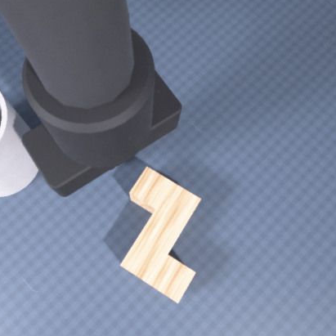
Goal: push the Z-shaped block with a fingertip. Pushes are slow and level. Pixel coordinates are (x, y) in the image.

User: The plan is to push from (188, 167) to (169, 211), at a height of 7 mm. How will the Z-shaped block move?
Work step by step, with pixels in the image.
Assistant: In the image, it goes mostly down.
The center of mass is at (160, 233).
The push's line passes through the center of mass.
Pushing down, through the center of mass, slides it with almost no turn.
Answer: It slides along with almost no turn.
